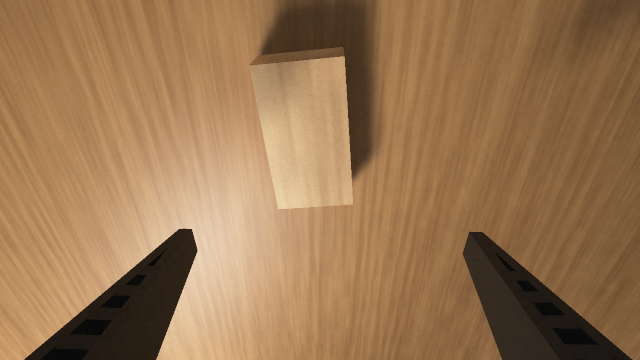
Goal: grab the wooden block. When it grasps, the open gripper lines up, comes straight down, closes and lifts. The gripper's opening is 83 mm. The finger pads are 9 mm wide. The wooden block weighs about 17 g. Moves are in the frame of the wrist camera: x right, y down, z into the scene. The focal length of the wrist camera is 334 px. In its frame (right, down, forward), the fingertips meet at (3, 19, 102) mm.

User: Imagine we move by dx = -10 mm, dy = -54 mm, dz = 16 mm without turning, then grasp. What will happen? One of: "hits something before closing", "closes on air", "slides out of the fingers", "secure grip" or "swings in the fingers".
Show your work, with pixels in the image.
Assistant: Open fingertips: (184, 79) and (418, 79)
Their height above the table: 8 mm
Way in: clear.
The fingers overlap it by 9 mm from their tips.
Width at the pads: 31 mm
Once gripped, the pads press on it about 5° from head-on.
Weight: about 17 g
Center of mass: (308, 134), 21 mm horizontally from the middle of where it's gripped
The pads can hold that.
Answer: secure grip
